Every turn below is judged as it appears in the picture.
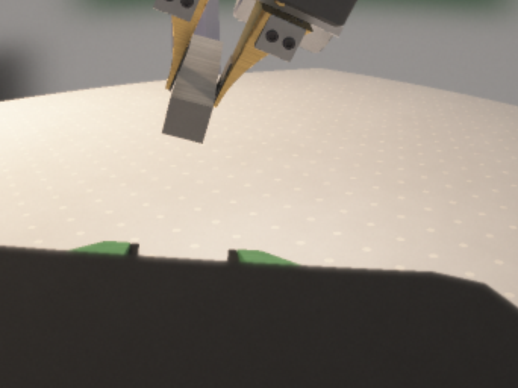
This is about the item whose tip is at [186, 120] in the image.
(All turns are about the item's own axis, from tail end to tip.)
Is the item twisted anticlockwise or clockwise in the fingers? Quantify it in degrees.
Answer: anticlockwise, 8°
